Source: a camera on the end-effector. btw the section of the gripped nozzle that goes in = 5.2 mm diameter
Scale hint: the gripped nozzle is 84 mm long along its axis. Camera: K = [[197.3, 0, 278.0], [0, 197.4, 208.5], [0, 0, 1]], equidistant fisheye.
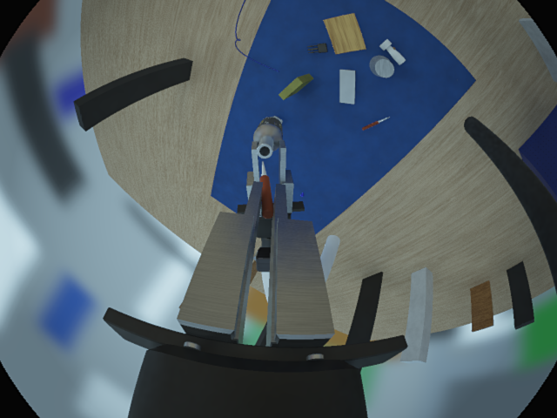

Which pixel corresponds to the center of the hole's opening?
(264, 151)
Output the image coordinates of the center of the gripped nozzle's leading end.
(262, 161)
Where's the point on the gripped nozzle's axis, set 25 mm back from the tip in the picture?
(263, 173)
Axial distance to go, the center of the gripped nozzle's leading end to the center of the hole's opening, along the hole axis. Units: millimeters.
Can't tell exactly from this far: roughly 0 to 17 mm. A closer look would help.
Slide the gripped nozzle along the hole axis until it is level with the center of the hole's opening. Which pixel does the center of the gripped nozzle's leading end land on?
(263, 157)
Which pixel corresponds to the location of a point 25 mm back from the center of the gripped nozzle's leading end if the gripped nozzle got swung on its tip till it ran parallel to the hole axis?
(260, 171)
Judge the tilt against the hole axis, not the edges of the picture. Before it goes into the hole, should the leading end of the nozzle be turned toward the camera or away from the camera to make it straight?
away
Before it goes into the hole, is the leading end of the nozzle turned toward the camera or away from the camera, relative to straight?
toward
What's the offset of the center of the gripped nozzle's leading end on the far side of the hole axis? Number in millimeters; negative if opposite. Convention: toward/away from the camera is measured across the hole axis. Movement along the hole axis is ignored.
+7
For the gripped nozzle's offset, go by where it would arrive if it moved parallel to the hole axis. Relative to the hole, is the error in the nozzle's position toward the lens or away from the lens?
Away from the lens
